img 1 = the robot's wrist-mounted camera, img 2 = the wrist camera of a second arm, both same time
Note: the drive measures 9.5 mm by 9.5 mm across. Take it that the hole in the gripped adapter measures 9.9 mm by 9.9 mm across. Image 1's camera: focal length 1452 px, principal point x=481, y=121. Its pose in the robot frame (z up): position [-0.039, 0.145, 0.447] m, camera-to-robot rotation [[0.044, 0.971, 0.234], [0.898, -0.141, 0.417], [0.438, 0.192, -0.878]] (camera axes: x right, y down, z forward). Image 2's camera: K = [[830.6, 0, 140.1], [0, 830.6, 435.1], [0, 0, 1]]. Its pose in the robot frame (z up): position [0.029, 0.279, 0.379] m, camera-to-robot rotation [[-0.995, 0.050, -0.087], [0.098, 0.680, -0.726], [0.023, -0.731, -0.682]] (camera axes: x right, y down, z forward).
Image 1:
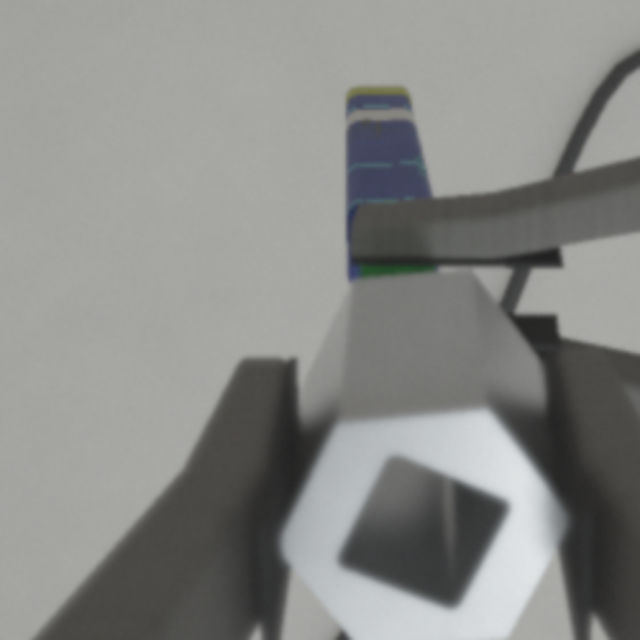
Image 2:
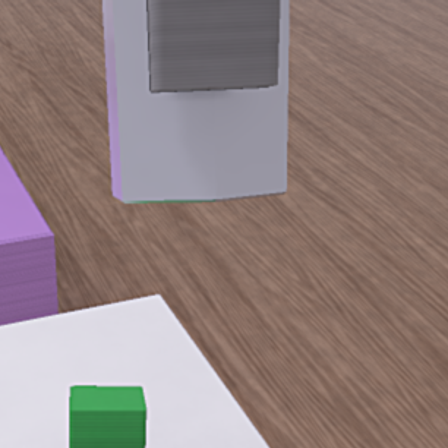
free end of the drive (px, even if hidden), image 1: x=406, y=373
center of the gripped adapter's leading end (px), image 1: x=421, y=367
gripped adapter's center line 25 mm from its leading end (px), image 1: x=423, y=511
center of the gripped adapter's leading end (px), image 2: x=196, y=196
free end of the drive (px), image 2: x=107, y=397
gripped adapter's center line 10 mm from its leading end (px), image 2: x=194, y=102
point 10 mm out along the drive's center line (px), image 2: x=107, y=319
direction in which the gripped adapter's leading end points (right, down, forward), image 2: [0.04, 0.94, 0.34]
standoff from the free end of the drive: 25 mm
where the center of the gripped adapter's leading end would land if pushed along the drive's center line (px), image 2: x=186, y=399
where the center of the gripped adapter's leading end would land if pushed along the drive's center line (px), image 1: x=409, y=284

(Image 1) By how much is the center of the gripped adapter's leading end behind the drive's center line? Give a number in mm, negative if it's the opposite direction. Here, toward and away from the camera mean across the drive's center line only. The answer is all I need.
-10

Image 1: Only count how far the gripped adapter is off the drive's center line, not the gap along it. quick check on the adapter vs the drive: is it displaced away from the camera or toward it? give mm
toward the camera, 10 mm

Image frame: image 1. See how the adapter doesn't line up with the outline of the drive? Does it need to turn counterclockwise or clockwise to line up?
counterclockwise

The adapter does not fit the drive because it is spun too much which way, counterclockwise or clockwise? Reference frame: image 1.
clockwise

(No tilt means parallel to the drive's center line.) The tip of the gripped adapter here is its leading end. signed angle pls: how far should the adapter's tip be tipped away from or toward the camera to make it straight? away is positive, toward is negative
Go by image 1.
+3°
